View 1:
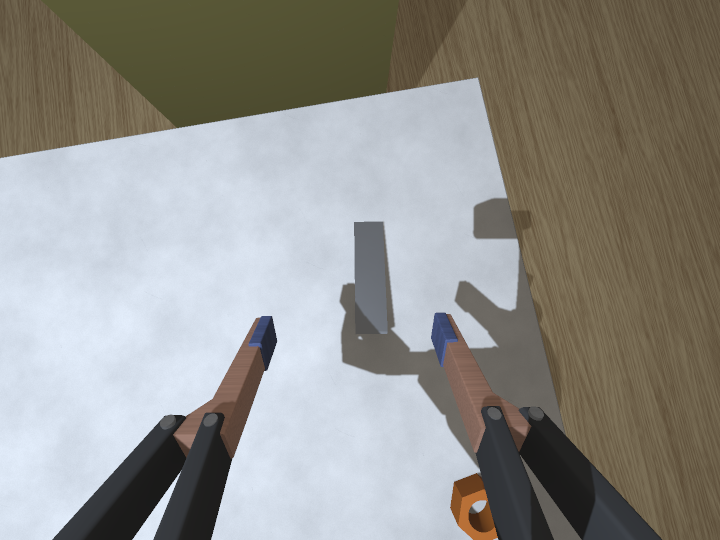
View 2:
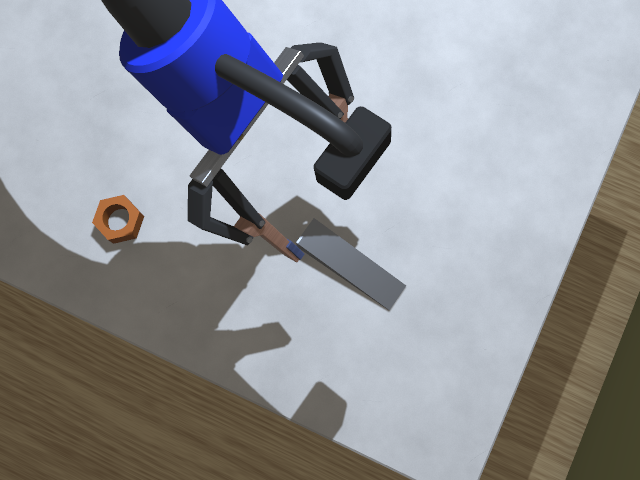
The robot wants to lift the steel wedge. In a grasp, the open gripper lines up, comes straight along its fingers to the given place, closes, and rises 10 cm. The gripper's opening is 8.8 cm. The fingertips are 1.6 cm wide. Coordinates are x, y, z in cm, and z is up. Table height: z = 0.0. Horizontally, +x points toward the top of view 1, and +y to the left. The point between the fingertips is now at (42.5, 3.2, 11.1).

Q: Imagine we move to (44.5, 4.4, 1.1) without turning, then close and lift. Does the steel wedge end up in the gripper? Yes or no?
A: Yes

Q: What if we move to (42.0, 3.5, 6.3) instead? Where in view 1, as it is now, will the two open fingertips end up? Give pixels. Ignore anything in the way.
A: (289, 328) and (410, 326)

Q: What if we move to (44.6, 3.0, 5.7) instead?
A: (299, 292) and (415, 290)

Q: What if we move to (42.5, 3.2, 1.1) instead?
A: (307, 316) and (403, 314)

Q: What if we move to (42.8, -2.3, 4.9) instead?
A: (369, 316) and (481, 314)
